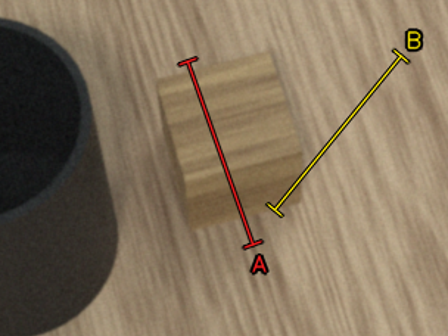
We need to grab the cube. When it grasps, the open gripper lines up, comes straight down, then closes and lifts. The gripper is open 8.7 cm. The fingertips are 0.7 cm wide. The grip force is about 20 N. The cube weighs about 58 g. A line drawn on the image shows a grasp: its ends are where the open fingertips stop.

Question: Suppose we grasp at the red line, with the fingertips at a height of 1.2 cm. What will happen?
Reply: It's held firmly, and lifts cleanly.
